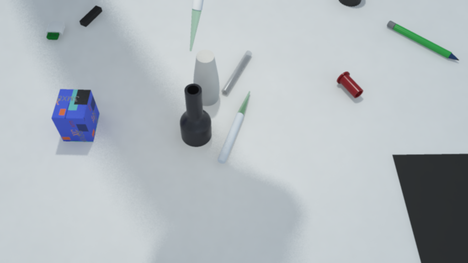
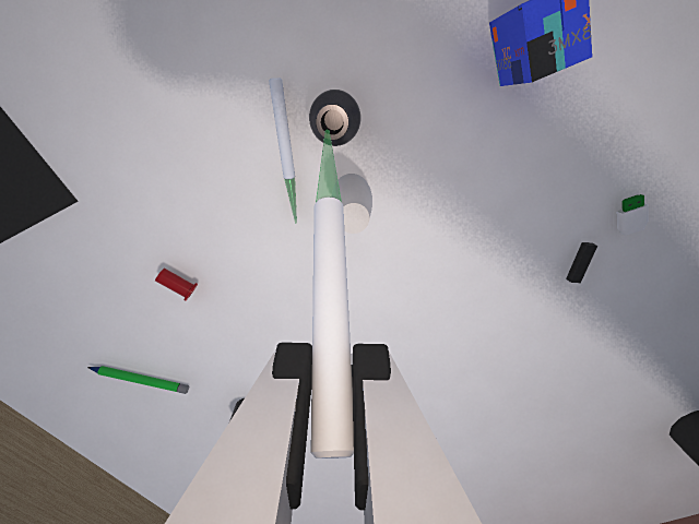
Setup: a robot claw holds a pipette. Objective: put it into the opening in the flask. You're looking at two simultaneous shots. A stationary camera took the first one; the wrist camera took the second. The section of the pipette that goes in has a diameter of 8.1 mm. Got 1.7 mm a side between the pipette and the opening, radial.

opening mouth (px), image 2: [332, 122]
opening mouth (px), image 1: [193, 89]
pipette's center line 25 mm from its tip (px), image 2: [328, 180]
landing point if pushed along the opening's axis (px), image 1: [193, 89]
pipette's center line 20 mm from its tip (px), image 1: [193, 28]
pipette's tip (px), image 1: [190, 51]
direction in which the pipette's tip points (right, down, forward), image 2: [-0.03, -0.84, 0.53]
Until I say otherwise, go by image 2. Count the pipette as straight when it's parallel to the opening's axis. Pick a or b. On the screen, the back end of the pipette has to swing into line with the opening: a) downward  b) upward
b
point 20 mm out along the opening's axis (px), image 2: [330, 124]
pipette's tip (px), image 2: [327, 131]
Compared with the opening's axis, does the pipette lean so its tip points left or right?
left
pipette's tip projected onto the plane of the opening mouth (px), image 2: [332, 124]
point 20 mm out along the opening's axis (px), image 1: [191, 76]
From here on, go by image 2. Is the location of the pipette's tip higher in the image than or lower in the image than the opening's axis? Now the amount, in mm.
1 mm lower
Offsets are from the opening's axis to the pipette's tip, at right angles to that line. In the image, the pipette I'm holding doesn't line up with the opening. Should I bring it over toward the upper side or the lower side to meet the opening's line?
upper
